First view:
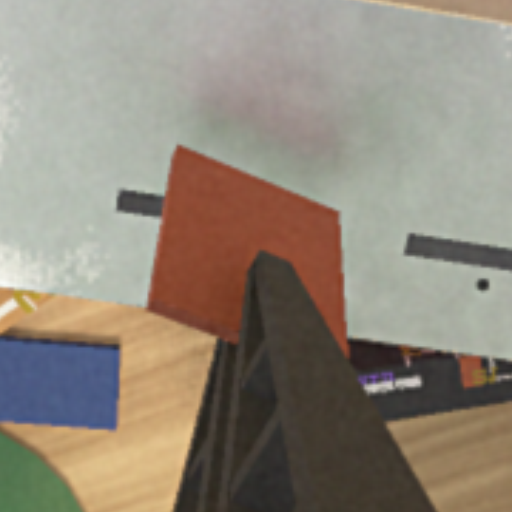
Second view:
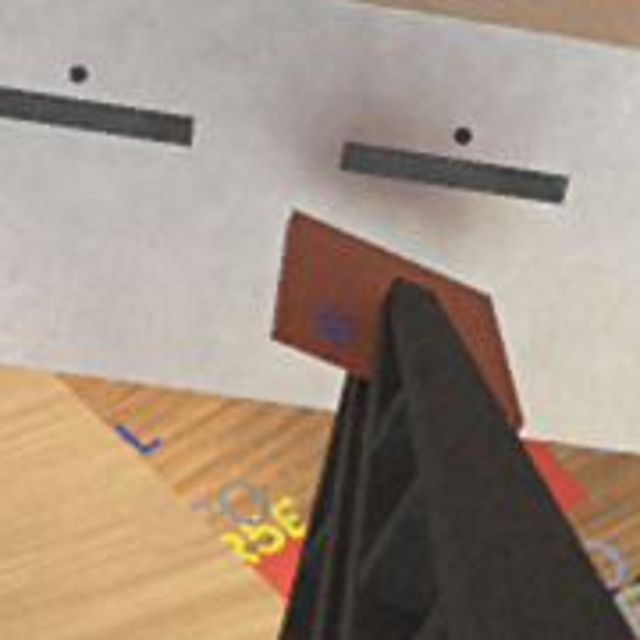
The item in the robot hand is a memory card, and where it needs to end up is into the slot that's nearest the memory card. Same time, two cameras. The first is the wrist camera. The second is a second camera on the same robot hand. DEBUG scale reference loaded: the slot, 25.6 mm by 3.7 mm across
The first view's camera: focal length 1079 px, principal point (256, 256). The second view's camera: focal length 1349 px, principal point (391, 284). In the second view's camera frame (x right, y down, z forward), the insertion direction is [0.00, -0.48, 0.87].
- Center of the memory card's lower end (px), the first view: (257, 183)
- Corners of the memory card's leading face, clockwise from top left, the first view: (177, 143), (339, 210), (332, 221), (171, 155)
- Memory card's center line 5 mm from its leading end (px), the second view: (391, 275)
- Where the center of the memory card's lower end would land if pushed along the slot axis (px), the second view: (389, 234)
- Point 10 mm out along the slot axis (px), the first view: (203, 247)

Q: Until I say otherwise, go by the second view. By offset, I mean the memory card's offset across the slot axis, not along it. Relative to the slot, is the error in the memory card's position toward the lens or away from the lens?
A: Away from the lens

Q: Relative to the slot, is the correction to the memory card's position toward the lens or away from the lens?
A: Toward the lens
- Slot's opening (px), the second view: (454, 173)

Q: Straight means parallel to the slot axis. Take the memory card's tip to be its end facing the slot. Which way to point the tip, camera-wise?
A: Toward the camera.

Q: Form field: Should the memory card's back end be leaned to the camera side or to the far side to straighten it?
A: The back end should be leaned 8° to the far side.
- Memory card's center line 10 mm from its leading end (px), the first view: (254, 226)
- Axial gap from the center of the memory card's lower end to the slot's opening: 6.2 mm
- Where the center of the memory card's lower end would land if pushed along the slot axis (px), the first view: (257, 164)
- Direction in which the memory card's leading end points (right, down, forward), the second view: [-0.03, -0.35, 0.93]
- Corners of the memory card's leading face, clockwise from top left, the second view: (294, 207), (490, 294), (482, 310), (286, 224)
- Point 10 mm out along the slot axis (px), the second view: (458, 212)
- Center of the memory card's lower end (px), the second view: (389, 260)

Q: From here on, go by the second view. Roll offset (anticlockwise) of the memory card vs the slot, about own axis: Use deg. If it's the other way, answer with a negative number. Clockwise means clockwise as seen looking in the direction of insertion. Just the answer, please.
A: -16

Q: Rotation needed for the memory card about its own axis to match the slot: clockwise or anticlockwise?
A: Anticlockwise
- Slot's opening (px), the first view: (206, 213)

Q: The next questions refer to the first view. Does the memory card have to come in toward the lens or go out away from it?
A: out
